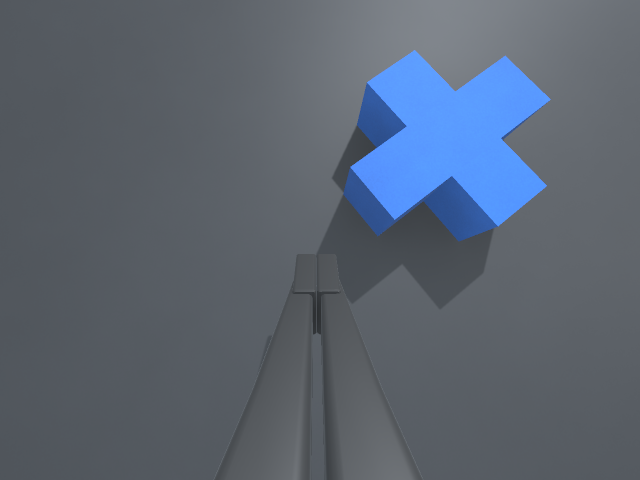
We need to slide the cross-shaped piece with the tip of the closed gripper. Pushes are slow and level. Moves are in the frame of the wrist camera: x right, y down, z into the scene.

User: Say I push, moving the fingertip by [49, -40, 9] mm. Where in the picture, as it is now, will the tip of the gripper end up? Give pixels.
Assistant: [434, 174]

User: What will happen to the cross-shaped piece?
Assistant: It slides, and turns counterclockwise by about 10° (seen from above).
